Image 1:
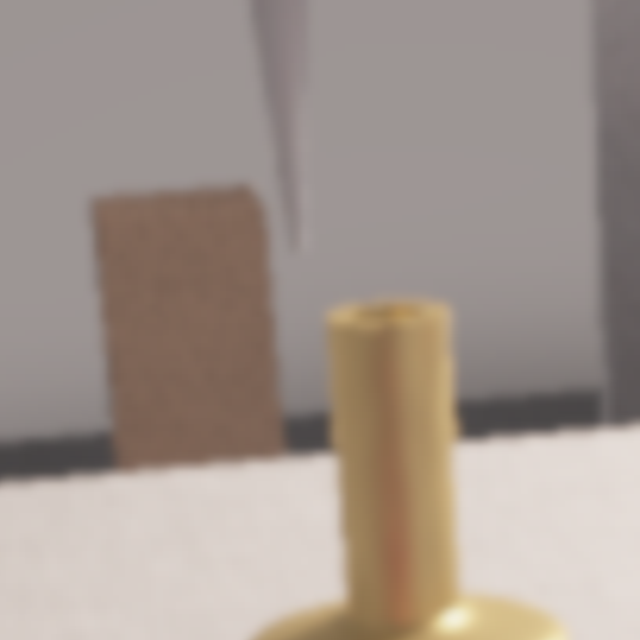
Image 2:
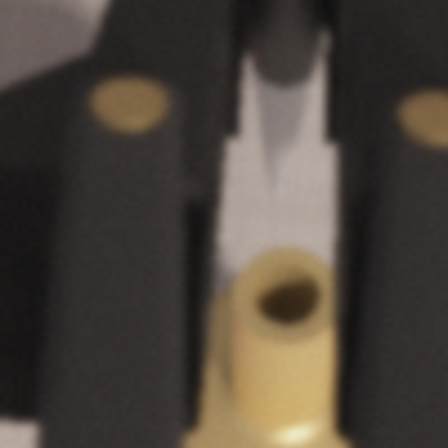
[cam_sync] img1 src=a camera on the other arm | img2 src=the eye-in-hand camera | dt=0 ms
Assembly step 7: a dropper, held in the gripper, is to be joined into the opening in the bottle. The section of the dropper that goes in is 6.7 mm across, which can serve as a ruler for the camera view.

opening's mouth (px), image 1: [386, 312]
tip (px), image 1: [296, 251]
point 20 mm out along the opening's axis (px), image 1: [374, 106]
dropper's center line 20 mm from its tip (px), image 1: [281, 37]
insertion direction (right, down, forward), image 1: [0.05, 0.93, 0.37]
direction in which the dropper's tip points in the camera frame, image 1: [0.06, 0.93, 0.36]
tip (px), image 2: [276, 196]
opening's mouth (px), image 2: [287, 294]
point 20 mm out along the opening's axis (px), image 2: [292, 218]
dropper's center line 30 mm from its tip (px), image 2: [284, 57]
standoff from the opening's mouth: 0.007 m
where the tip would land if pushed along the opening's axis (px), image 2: [274, 224]
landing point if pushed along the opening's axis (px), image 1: [301, 324]
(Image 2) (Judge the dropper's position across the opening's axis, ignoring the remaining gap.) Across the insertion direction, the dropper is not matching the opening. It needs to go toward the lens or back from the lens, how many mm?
Toward the lens, 9 mm.
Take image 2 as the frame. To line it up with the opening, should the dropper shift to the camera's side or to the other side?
the camera's side
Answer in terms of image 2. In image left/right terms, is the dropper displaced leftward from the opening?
Yes
